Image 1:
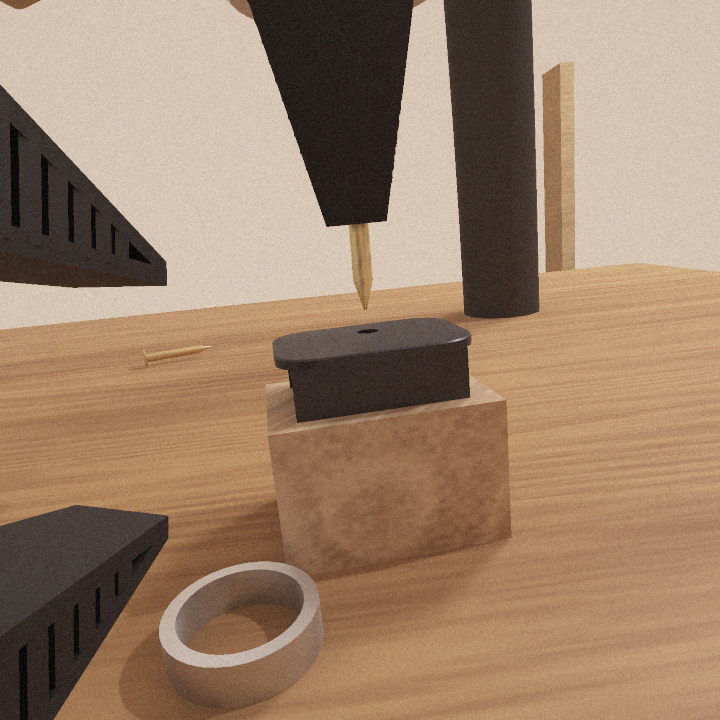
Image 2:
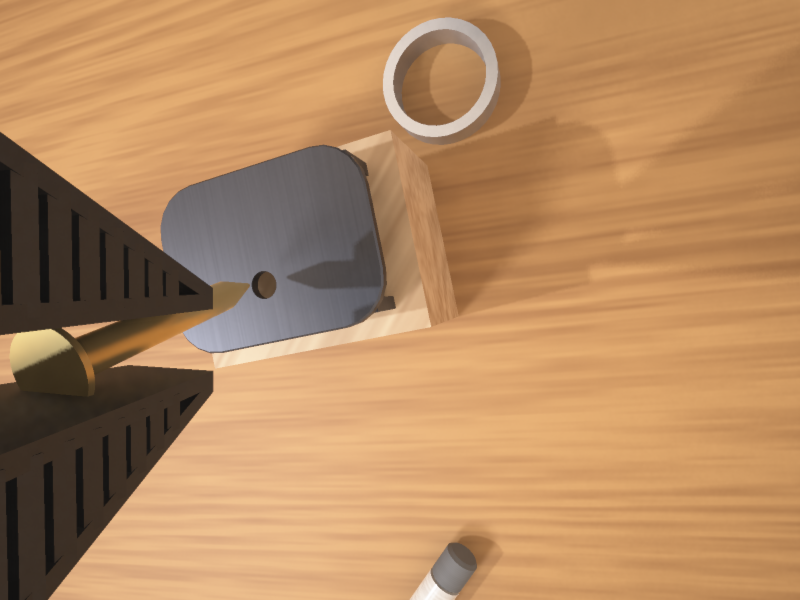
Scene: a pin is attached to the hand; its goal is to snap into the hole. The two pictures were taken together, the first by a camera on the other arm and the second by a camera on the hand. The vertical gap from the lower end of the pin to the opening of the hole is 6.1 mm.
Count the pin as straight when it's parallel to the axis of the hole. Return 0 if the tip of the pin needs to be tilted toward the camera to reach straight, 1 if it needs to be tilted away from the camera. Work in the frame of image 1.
1
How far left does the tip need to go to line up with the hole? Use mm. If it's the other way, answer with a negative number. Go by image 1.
0
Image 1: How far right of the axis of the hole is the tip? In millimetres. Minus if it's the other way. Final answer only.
0
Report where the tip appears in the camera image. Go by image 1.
[365, 309]
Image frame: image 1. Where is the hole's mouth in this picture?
[367, 331]
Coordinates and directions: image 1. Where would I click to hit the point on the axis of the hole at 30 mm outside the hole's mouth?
[357, 222]
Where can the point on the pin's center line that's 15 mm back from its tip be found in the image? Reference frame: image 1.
[361, 256]
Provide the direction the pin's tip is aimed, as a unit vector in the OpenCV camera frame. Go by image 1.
[0.08, 1.00, 0.01]
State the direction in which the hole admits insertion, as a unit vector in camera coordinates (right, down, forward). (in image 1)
[0.10, 0.97, 0.23]
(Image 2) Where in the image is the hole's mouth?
[263, 285]
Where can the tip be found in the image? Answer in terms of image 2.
[248, 285]
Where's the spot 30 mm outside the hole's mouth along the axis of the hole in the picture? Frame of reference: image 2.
[165, 286]
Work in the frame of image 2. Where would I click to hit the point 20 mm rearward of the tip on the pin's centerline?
[184, 313]
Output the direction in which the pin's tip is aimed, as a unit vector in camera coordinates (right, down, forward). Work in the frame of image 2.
[0.29, -0.26, 0.92]
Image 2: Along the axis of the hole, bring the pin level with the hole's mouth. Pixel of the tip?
[264, 285]
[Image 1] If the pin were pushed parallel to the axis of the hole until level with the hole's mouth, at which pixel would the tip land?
[367, 331]
